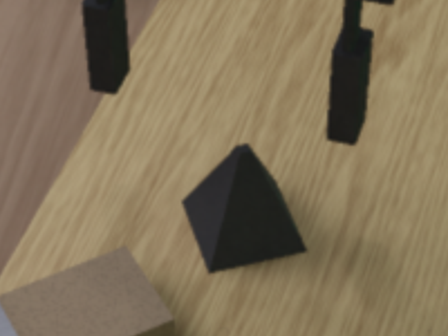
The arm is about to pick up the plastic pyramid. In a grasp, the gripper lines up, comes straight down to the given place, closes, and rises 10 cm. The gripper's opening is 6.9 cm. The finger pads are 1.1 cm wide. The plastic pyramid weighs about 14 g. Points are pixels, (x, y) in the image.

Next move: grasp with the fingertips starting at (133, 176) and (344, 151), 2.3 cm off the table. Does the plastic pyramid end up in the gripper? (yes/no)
yes
